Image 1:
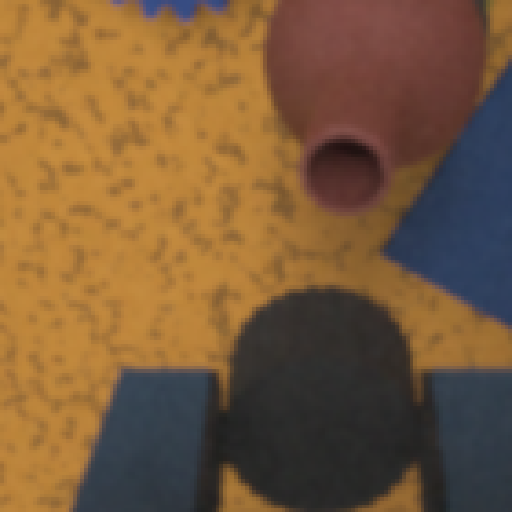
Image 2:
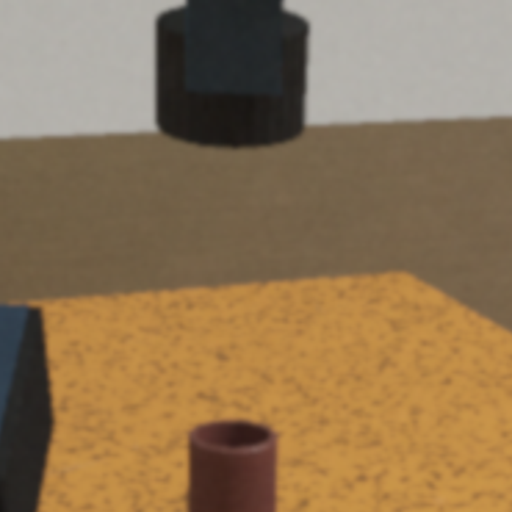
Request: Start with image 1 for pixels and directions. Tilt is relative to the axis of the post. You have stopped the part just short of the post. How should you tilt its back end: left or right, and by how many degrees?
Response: Left, 7°
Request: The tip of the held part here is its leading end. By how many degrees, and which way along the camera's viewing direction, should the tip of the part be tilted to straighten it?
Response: 2° toward the camera
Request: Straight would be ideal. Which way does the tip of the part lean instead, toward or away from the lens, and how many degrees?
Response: Away from the lens, 2°
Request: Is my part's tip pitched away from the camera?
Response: Yes.
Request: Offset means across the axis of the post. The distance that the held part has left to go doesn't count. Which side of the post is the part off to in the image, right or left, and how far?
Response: Right, 2.7 mm
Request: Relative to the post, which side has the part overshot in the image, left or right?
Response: Right
